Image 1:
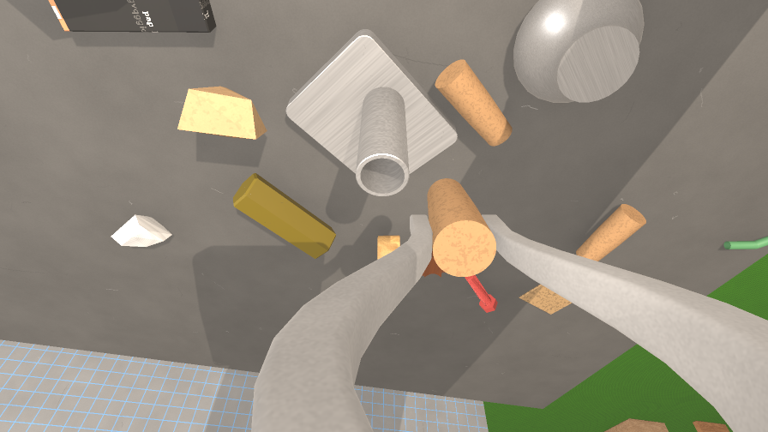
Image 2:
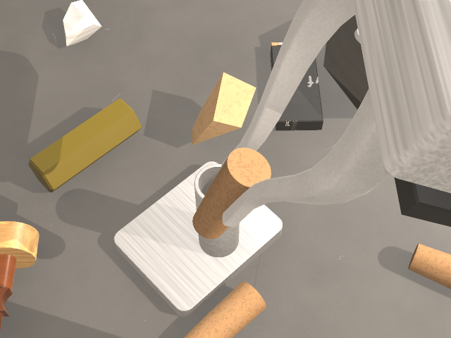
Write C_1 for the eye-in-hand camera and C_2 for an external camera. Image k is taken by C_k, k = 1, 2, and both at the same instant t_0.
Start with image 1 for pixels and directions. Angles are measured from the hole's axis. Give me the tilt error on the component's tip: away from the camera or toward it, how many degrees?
Away from the camera, 21°
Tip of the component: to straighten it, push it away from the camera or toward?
Toward
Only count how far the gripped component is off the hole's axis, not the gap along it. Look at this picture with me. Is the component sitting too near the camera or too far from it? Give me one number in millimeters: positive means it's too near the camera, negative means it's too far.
-6.8 mm
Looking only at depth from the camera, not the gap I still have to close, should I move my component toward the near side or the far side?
Toward the near side.
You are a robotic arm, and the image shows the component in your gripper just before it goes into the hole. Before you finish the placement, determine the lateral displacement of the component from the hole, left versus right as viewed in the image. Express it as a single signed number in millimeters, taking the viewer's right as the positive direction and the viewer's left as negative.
+24.5 mm
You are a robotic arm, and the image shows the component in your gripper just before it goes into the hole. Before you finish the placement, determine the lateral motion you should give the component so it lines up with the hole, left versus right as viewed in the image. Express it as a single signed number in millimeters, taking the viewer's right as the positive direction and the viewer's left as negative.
-24.5 mm
